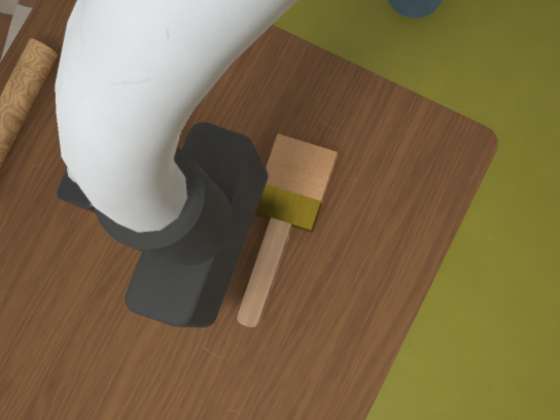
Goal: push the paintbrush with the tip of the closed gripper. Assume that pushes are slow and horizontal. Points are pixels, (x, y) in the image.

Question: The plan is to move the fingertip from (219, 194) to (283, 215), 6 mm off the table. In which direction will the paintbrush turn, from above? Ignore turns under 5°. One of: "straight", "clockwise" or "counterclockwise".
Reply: straight
